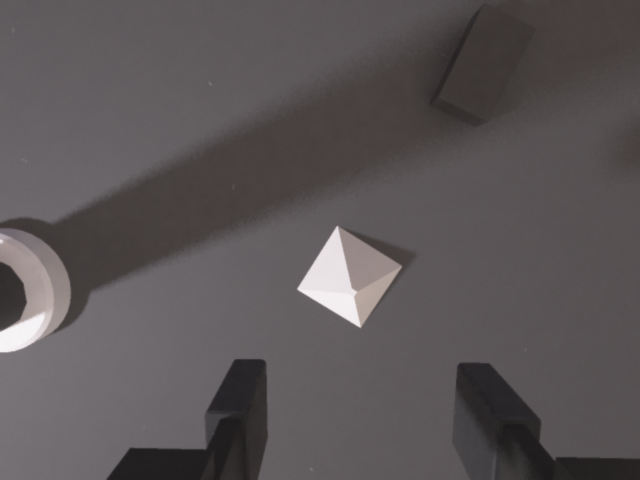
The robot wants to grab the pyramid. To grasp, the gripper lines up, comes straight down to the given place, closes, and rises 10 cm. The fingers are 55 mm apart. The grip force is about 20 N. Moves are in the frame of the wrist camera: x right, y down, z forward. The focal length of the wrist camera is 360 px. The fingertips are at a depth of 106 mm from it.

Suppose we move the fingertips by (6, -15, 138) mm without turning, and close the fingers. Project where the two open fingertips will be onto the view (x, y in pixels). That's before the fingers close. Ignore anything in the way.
(305, 288) and (386, 289)

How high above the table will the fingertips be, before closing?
24 mm

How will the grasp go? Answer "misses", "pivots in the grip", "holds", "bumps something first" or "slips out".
slips out

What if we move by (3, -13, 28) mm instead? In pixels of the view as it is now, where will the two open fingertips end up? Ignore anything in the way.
(285, 332) and (433, 334)

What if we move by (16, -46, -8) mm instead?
(321, 246) and (524, 248)

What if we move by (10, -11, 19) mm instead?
(303, 345) and (461, 347)

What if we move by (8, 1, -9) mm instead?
(291, 419) and (495, 423)

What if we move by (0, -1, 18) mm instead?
(274, 375) and (434, 378)

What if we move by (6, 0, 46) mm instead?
(298, 352) and (428, 354)

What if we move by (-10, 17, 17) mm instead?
(246, 426) and (407, 429)
